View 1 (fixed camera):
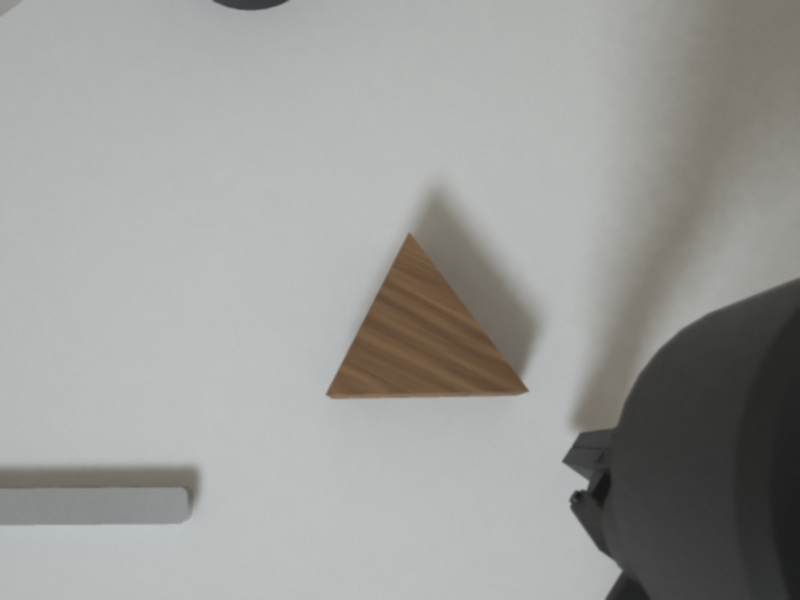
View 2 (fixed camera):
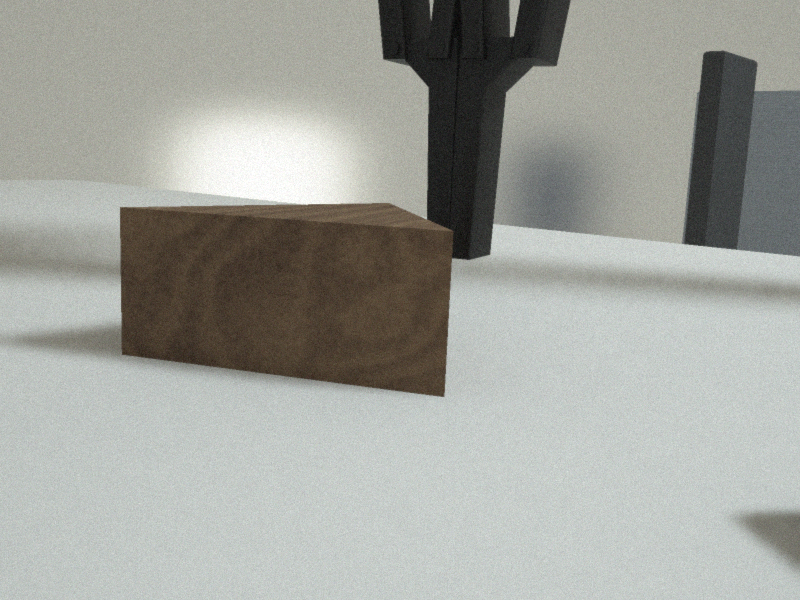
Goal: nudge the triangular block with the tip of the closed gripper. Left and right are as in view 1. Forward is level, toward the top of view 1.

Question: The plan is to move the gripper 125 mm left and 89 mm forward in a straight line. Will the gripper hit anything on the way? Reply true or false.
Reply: true
